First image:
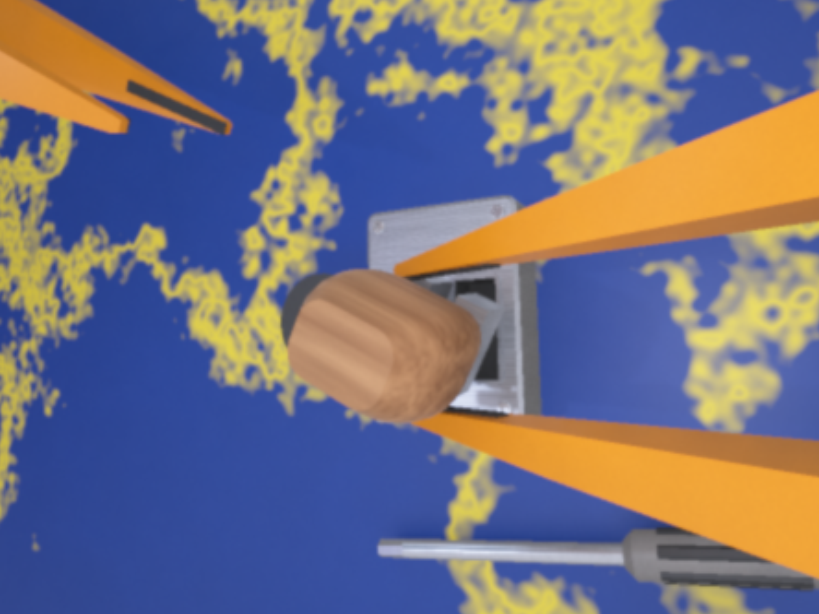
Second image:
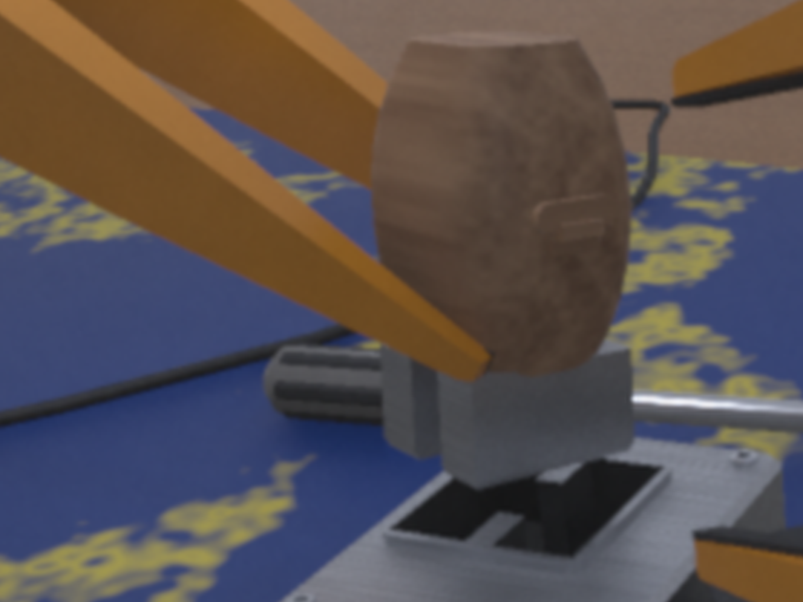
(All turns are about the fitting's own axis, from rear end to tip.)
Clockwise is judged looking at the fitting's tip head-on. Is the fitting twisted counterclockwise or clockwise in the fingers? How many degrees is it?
counterclockwise, 28.5°
